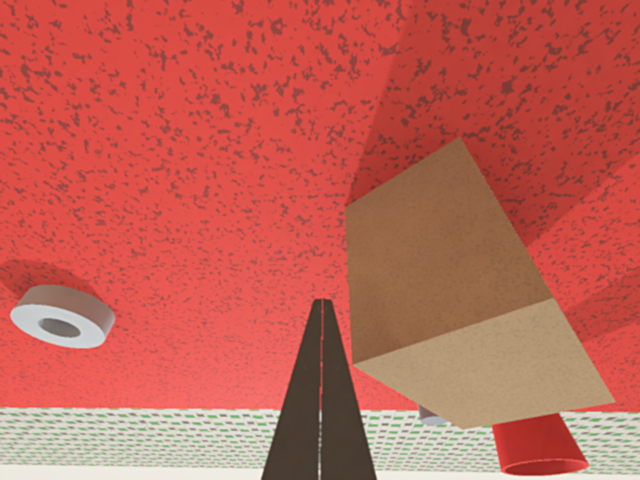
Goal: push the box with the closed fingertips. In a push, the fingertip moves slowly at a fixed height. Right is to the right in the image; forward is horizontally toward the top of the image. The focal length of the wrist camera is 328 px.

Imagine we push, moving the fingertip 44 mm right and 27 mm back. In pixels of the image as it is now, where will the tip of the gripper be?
[429, 346]

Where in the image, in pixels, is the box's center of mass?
[461, 291]

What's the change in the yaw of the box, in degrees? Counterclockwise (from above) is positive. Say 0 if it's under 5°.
0

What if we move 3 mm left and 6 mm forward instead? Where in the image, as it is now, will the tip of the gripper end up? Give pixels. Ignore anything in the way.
[313, 296]

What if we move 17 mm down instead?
[323, 270]
